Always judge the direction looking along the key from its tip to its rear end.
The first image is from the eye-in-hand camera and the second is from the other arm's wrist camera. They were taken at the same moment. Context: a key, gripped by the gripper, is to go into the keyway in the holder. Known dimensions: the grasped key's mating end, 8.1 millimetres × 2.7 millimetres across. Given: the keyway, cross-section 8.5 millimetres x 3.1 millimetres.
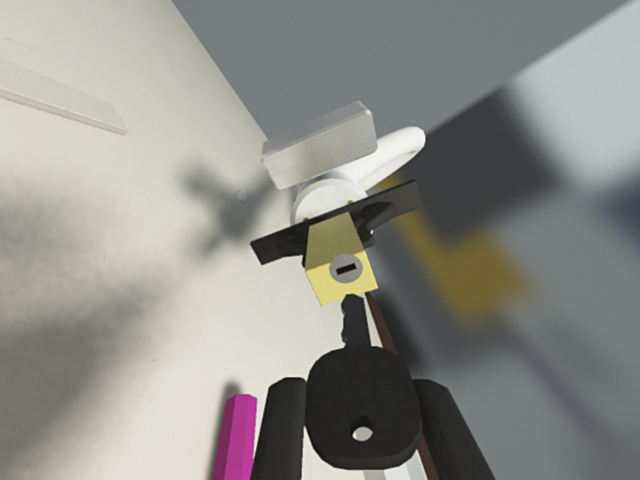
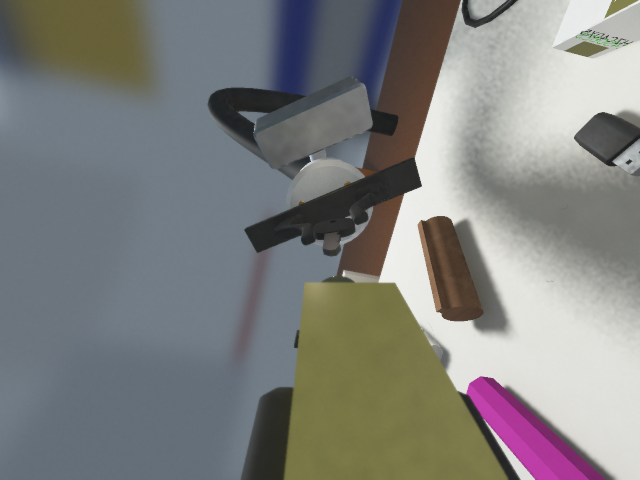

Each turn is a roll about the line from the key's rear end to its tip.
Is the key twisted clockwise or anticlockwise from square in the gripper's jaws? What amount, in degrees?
13° clockwise
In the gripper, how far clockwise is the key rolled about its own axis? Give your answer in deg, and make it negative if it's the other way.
13
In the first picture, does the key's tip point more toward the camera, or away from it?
away
